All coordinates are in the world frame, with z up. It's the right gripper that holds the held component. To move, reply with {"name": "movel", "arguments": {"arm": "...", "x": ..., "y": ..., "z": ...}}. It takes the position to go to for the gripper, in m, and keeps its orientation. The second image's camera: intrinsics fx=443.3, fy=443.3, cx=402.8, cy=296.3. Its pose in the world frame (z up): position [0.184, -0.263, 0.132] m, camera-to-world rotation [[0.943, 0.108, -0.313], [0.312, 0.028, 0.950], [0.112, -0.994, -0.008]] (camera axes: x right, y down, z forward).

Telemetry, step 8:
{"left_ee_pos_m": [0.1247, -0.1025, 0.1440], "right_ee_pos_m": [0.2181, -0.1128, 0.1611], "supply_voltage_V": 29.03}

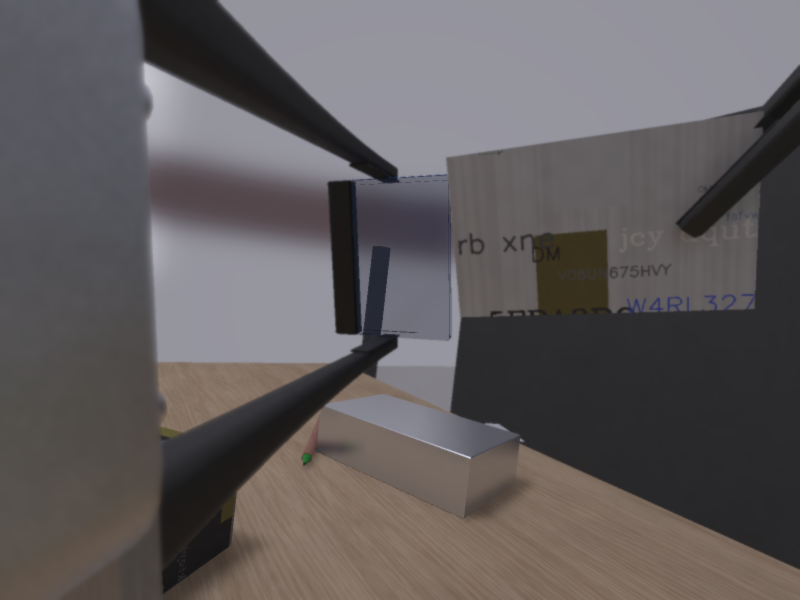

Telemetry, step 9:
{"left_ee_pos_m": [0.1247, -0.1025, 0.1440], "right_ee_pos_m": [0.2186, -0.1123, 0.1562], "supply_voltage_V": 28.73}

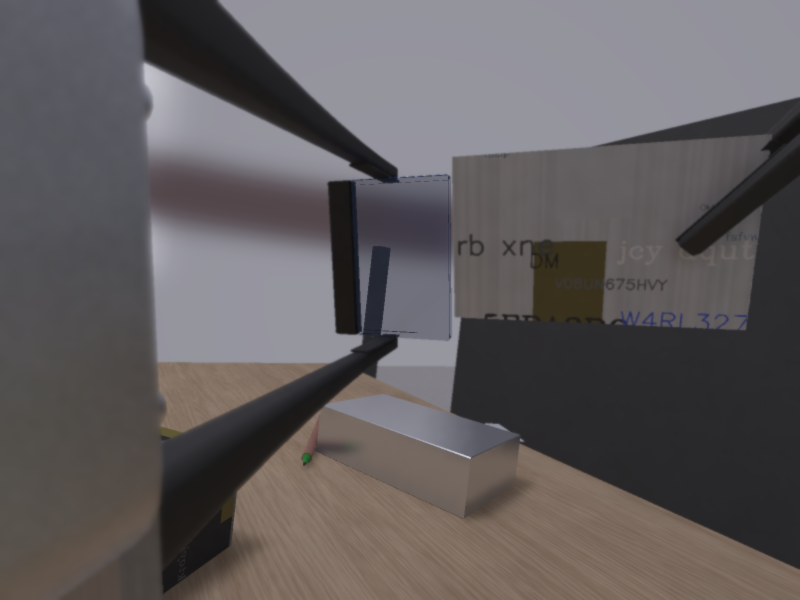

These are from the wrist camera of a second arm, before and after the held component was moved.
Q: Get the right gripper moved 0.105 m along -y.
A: {"name": "movel", "arguments": {"arm": "right", "x": 0.2186, "y": -0.2173, "z": 0.1562}}
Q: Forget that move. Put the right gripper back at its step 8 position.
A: {"name": "movel", "arguments": {"arm": "right", "x": 0.2181, "y": -0.1128, "z": 0.1611}}
